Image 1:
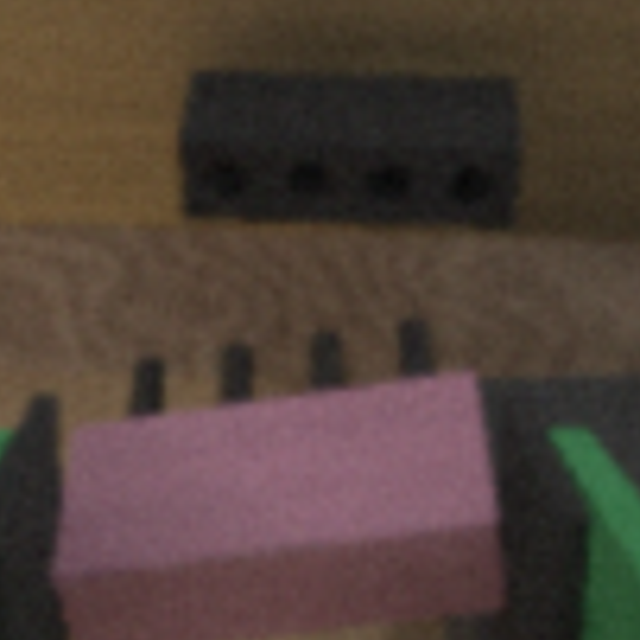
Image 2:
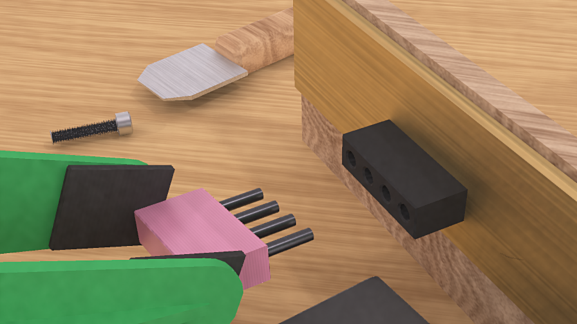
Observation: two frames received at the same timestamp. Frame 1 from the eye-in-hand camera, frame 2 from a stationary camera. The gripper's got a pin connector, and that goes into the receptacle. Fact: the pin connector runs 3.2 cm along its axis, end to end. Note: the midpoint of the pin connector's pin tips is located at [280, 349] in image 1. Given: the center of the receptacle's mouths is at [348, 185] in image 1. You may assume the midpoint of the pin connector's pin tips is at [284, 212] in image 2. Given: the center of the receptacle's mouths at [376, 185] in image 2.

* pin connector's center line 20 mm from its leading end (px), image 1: [280, 493]
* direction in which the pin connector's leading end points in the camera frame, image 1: [0.00, -0.61, 0.79]
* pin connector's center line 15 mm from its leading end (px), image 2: [229, 233]
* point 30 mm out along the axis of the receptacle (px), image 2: [265, 223]
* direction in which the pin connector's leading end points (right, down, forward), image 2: [0.86, -0.29, 0.41]
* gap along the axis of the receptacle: 22 mm
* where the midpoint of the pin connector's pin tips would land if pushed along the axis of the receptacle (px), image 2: [363, 185]
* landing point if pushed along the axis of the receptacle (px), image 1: [292, 218]

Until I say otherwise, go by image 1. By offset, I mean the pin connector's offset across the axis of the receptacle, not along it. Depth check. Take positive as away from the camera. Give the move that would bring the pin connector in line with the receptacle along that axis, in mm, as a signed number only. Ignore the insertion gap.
-4

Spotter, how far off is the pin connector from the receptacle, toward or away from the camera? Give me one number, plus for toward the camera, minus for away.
-4 mm

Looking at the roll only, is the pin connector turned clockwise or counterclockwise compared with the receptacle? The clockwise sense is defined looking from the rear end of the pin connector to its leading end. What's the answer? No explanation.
counterclockwise

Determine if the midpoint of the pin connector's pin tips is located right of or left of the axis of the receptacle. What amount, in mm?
5 mm left

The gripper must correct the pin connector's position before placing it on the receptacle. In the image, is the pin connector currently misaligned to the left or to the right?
To the left

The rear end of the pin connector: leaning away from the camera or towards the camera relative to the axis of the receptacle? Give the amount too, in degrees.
2° towards

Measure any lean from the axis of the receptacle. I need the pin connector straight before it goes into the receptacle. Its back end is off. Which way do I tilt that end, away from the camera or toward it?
Away from the camera.

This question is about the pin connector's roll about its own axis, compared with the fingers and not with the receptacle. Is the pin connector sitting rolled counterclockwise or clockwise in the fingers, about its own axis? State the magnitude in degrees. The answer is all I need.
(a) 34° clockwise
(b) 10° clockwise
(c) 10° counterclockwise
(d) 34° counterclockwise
c

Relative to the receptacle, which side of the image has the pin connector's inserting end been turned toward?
Left
